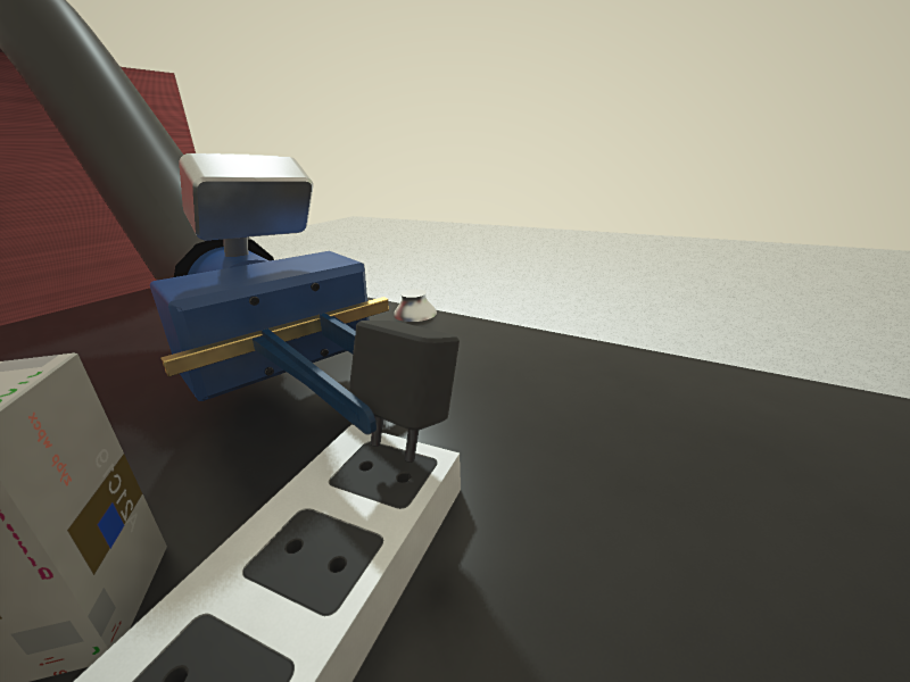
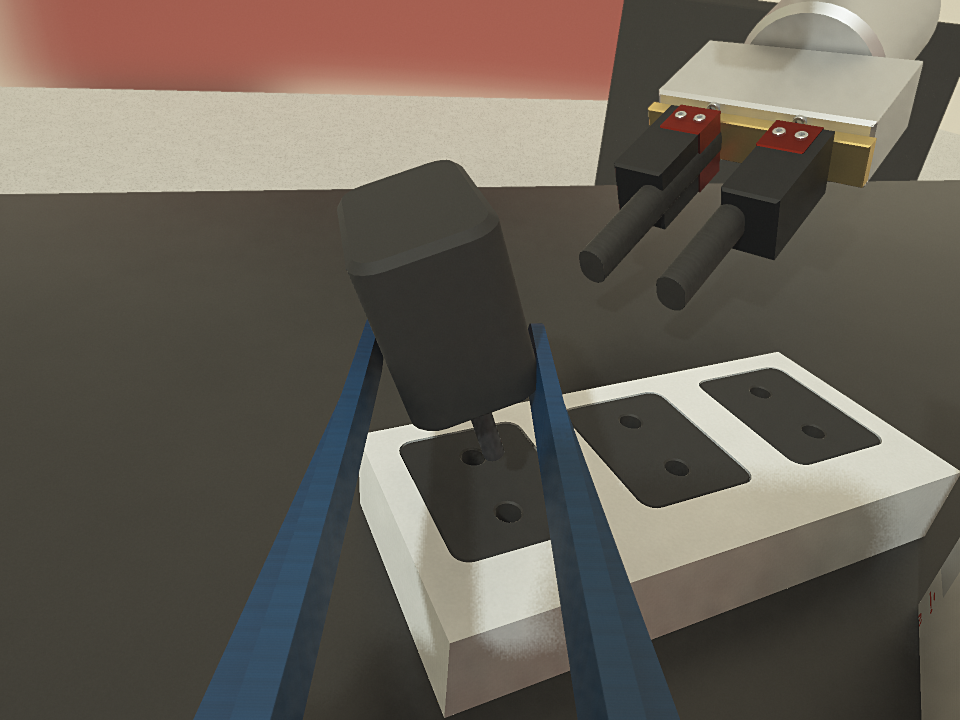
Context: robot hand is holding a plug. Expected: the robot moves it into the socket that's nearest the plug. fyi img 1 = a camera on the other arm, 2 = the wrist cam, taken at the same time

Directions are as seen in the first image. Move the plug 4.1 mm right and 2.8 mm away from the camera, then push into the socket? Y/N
No. That move goes the wrong way. Tilt the plug's upper end 14 deg left and 14 deg towards the camera, pivoting on its leading end. Roll it 10 deg counterclockwise, as seen from its upper end. Shift the plug 4.1 mm left and 2.8 mm away from the camera. Then push it straight in.

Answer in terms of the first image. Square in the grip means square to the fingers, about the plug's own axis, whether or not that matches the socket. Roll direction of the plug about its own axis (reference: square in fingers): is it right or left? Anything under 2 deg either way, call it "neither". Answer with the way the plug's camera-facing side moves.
right
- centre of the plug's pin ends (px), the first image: [391, 452]
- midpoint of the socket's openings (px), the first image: [384, 471]
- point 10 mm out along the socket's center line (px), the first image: [381, 453]
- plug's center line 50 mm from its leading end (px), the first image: [407, 335]
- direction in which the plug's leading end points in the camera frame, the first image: [-0.15, 0.98, 0.15]
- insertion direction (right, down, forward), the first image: [0.03, 0.91, 0.42]
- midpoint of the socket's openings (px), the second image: [489, 482]
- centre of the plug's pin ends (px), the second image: [483, 427]
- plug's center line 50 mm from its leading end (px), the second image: [412, 219]
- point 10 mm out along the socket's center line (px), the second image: [493, 446]
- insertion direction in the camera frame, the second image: [-0.07, 0.85, 0.52]
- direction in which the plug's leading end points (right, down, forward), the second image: [0.25, 0.78, 0.57]
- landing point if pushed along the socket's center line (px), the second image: [480, 468]
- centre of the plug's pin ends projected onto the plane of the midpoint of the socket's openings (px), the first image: [394, 474]

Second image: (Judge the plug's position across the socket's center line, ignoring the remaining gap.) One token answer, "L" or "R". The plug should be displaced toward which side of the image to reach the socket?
R

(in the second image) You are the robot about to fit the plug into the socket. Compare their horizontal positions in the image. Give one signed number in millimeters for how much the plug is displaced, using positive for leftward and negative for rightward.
+2.5 mm
